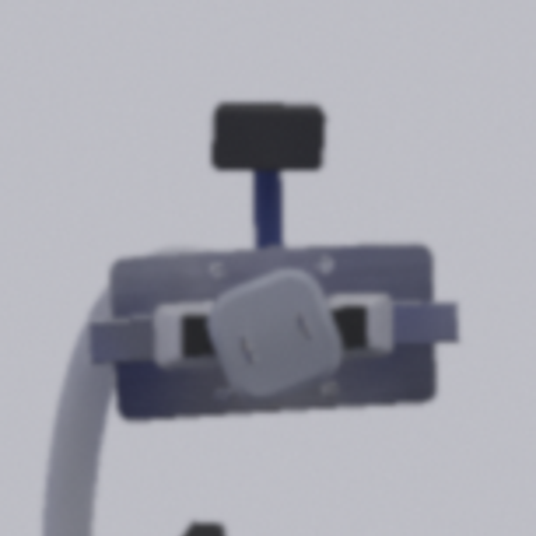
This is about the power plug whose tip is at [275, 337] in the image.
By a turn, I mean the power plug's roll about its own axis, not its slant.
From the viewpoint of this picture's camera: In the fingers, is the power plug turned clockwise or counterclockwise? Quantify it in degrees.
19° counterclockwise
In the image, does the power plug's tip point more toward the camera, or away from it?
toward
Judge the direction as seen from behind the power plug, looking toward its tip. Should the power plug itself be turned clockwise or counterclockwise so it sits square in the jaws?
counterclockwise
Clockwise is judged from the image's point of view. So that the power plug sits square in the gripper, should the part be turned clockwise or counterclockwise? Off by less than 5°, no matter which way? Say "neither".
clockwise
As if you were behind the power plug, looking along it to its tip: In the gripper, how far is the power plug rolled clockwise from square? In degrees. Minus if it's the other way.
19
